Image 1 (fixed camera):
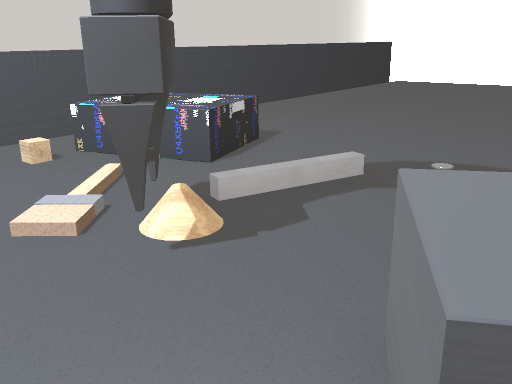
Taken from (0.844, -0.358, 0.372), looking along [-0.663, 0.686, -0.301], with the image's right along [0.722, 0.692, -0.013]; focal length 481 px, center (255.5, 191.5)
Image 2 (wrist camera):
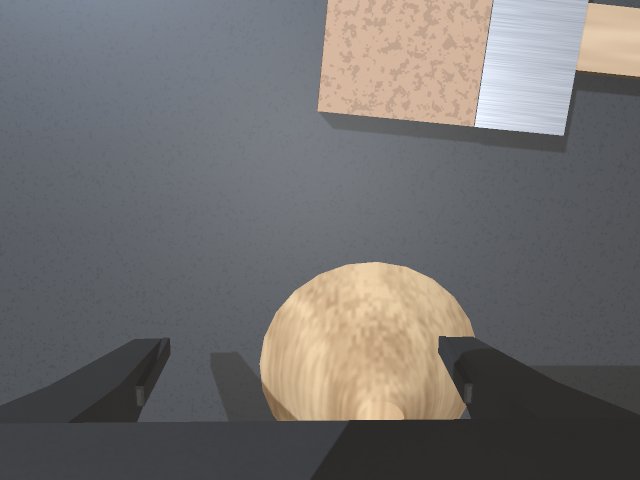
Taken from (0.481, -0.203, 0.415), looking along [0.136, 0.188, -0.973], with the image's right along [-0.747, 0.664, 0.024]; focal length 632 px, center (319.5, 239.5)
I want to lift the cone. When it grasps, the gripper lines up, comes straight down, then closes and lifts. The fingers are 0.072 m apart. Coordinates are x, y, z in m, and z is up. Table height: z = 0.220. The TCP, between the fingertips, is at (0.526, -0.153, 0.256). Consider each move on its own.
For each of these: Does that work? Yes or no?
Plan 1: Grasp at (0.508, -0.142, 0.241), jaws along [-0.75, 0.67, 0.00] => No
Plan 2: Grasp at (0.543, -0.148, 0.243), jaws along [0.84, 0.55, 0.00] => No
